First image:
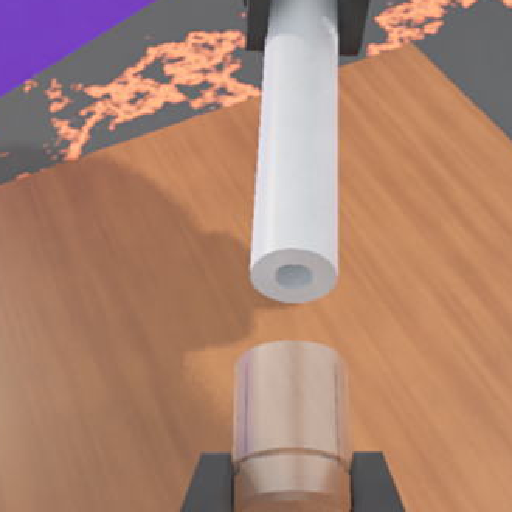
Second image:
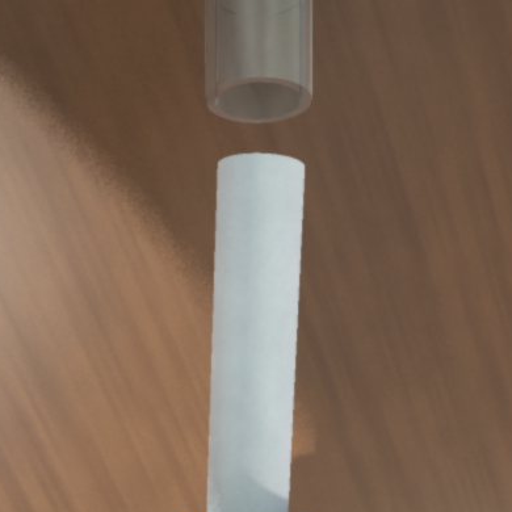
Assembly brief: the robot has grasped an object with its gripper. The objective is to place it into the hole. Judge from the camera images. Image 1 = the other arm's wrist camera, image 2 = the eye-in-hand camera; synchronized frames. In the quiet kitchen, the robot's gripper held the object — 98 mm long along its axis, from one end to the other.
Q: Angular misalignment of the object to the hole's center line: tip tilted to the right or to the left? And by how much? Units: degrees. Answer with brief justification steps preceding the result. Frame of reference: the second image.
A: Tip at (261, 166)
50 mm back along its center line: (248, 487)
If it were straight, that would be at (261, 490)
The difference has a component of 13.7 px to the left
At about 6.2 px/mm, that's 13.7 / 6.2 = 2.2 mm
Its back end leans asin(2.2 / 50) = 3° that way, so its tip points to the right
Answer: 3° right
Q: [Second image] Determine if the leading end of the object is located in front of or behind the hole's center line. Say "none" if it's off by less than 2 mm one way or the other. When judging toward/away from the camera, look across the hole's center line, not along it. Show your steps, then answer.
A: The second image: tip at (261, 166), hole at (258, 101)
The first image: tip at (293, 276), hole at (290, 369)
Let g be the gap along the axis, d the offset away from the second image's camera, and s the offset to the right in the second image
s ≈ 0.4 mm
In the second image it looks 8.8 mm out along the axis: 0.92 g + 0.38 d = 8.8
In the first image it looks 14.1 mm out along the axis: 0.88 g - 0.48 d + 0.06 s = 14.1
Solving: g = 12.3 mm, d = -6.7 mm
Answer: In front
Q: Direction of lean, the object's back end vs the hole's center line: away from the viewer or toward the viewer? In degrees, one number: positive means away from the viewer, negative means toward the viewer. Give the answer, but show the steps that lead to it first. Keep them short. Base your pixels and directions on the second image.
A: Tip at (261, 166)
50 mm back along its center line: (248, 487)
If it were straight, that would be at (261, 490)
The difference has a component of 1.8 px away from the viewer
At about 0.67 px/mm, that's 1.8 / 0.67 = 2.7 mm
Its back end leans asin(2.7 / 50) = 3° that way, so its tip points toward the viewer
Answer: 3
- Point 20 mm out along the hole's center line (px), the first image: (289, 262)
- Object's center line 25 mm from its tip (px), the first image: (297, 159)
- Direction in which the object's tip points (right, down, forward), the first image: [-0.04, 0.86, -0.51]
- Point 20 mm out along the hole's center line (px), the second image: (258, 228)
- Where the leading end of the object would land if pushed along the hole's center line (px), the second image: (260, 82)
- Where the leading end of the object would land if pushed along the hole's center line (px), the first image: (294, 346)
